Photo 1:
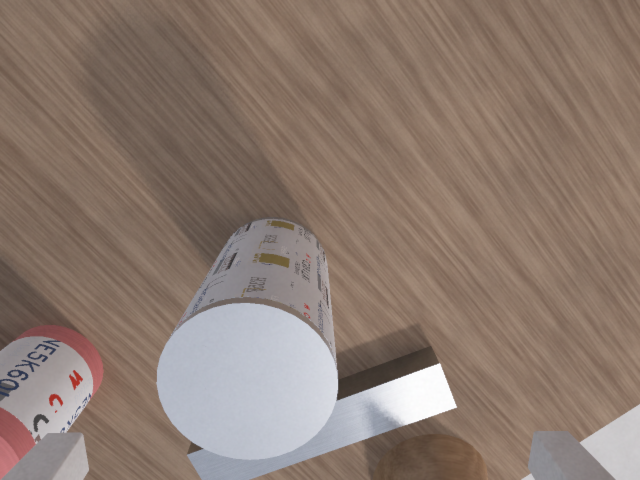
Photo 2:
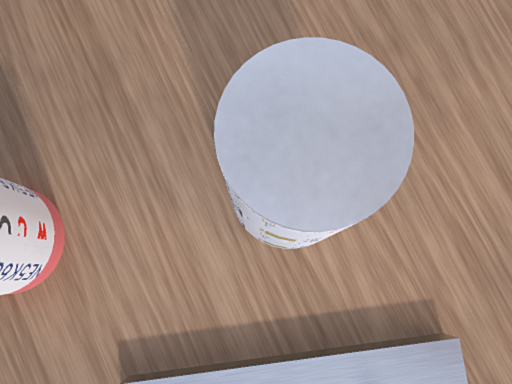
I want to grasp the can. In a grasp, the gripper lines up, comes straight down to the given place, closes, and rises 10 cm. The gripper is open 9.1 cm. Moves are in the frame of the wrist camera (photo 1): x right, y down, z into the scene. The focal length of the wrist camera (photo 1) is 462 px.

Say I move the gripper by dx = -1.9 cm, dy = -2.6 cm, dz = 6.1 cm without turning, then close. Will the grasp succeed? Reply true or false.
false

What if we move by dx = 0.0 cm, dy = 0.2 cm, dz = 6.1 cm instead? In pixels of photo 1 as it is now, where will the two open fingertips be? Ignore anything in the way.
(178, 376) and (448, 375)

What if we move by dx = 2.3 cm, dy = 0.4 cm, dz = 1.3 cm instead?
(215, 442) and (604, 440)

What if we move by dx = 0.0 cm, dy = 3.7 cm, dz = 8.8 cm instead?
(199, 444) and (429, 443)
